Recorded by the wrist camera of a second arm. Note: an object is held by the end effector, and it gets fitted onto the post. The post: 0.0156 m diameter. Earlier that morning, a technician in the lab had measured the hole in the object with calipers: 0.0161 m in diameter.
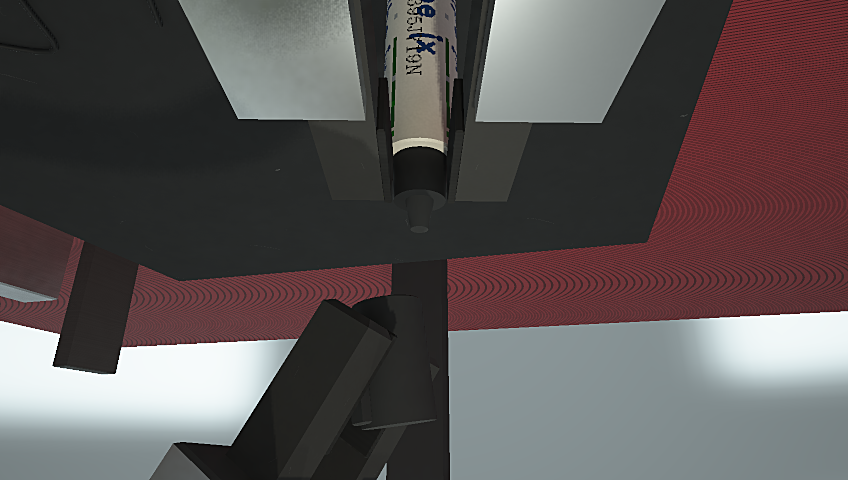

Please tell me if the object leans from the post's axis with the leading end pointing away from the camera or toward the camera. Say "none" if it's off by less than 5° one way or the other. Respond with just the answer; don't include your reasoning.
none

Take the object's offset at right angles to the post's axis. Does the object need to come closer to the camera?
Yes.

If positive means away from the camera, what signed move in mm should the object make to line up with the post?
-14.1 mm

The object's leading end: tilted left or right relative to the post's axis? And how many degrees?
left, 8°

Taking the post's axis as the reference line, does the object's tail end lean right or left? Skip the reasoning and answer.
right
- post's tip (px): (419, 229)
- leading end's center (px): (386, 304)
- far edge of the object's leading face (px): (387, 312)
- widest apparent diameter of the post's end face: 18 px
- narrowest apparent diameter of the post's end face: 7 px
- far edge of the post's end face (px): (419, 232)
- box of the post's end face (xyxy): [410, 226, 428, 232]
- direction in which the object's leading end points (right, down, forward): [-0.13, -0.93, 0.35]

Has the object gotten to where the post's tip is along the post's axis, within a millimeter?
no
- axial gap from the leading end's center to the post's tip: 16.6 mm
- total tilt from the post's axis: 8°
